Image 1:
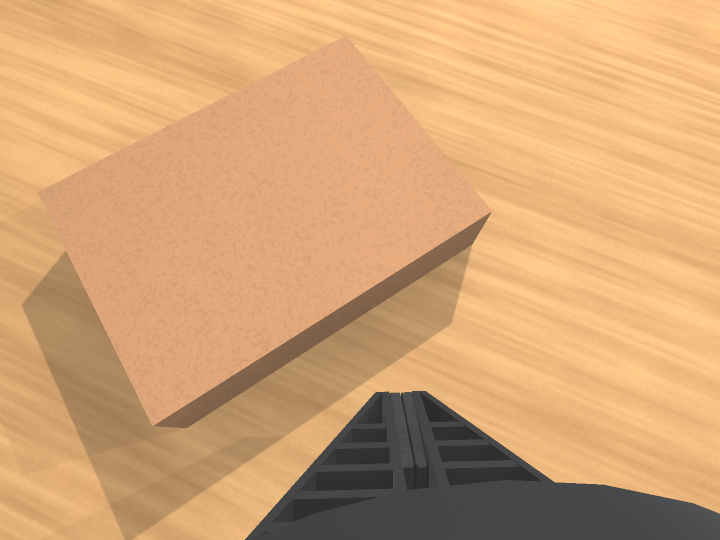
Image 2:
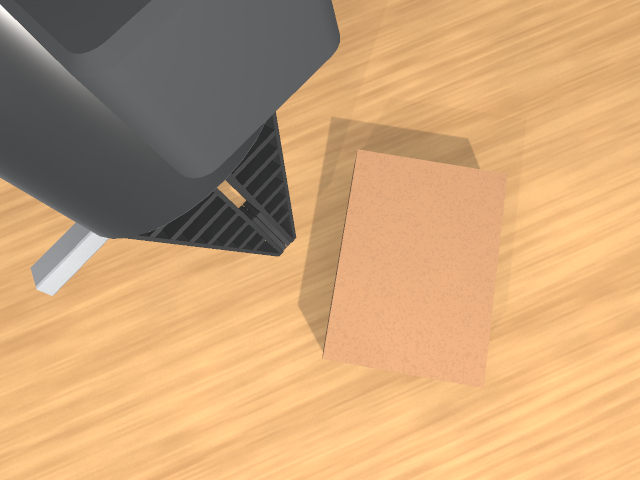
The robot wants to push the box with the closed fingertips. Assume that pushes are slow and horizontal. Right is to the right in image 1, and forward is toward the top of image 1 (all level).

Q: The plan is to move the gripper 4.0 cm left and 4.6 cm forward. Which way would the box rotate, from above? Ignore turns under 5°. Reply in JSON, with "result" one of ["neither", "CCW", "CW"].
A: {"result": "CW"}
